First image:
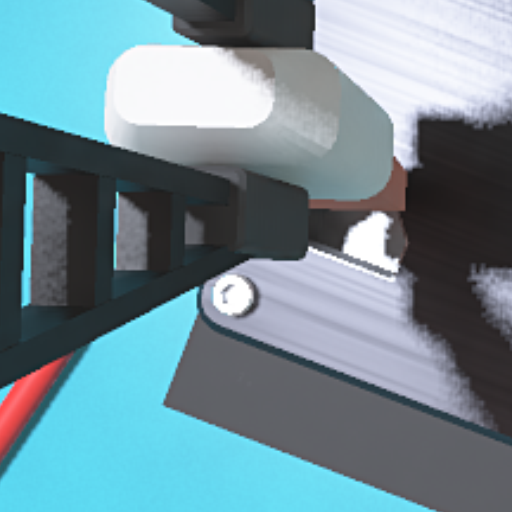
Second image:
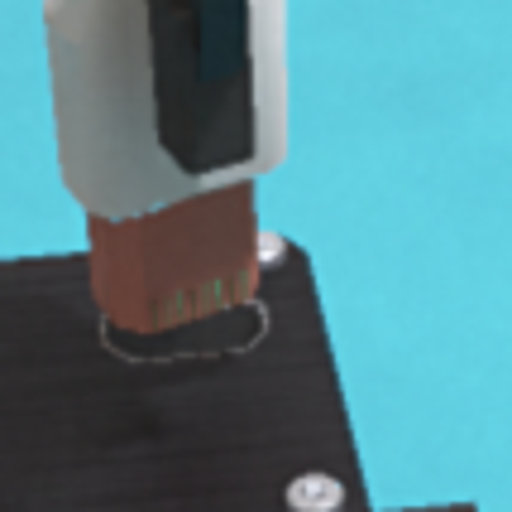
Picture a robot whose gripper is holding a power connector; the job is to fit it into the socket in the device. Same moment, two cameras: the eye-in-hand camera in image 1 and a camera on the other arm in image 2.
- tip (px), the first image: (338, 177)
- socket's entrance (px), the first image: (342, 225)
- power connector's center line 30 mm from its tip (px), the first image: (238, 113)
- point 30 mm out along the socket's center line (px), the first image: (239, 199)
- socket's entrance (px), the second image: (185, 332)
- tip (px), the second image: (183, 297)
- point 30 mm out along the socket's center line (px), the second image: (167, 63)
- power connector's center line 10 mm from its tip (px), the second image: (177, 212)
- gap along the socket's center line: 7.9 mm
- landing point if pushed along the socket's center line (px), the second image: (188, 364)
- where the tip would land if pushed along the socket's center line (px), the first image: (361, 185)
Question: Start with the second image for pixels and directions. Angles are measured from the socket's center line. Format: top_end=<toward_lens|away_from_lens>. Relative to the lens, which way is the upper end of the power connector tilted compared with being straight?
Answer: top_end=toward_lens
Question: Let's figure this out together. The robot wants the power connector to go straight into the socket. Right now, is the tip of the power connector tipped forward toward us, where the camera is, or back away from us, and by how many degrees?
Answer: Back away from us, 5 degrees.
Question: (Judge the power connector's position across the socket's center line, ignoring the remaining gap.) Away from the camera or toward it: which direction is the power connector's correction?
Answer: Away from the camera.
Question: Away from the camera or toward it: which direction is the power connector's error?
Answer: Toward the camera.
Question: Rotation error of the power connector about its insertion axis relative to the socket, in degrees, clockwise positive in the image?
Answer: -19
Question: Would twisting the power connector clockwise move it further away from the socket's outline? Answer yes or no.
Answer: No
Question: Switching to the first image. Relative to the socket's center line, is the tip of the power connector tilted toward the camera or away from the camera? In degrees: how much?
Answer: 0 deg
